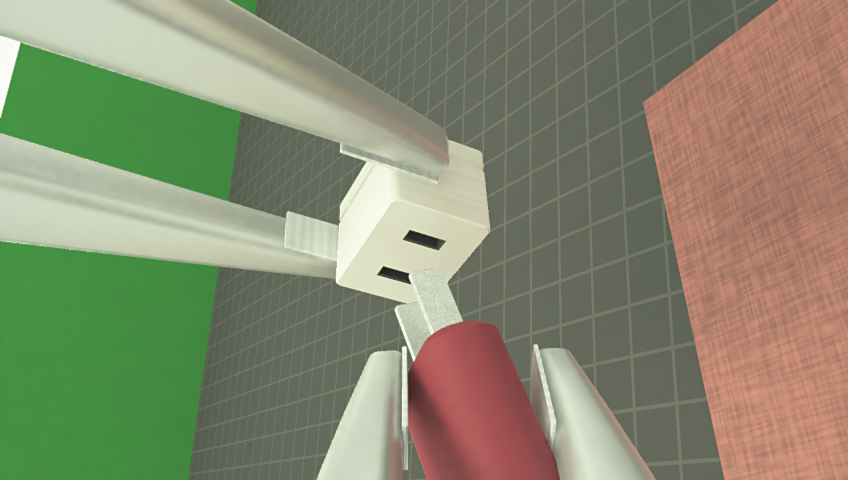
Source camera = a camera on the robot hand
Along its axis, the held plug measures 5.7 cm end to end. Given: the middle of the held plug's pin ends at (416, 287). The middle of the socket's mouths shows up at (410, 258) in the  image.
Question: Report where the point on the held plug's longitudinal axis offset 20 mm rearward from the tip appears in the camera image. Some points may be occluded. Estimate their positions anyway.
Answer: (451, 378)

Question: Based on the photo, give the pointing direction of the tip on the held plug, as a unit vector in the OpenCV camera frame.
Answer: [-0.33, -0.81, 0.49]

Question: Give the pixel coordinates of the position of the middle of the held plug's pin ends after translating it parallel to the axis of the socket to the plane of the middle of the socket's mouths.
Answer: (415, 252)

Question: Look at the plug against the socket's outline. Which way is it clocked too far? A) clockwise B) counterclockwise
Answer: B

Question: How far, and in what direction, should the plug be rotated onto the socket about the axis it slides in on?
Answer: 14 degrees clockwise

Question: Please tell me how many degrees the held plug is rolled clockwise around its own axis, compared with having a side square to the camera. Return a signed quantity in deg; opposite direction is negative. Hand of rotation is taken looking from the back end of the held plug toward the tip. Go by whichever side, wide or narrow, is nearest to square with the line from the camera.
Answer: 24

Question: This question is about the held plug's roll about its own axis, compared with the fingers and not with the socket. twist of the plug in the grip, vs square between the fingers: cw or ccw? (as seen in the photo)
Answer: cw

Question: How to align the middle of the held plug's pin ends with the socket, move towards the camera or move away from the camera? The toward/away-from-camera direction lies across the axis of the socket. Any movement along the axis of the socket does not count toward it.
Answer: Away

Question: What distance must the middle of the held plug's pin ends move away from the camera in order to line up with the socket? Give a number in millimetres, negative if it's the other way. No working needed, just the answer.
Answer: 2

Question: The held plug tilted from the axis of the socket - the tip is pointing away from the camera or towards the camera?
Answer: Towards

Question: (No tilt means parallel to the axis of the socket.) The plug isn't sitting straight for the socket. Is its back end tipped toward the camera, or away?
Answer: Away

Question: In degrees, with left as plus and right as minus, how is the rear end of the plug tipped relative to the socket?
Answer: -18°

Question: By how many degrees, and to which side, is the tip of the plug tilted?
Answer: 18° to the left
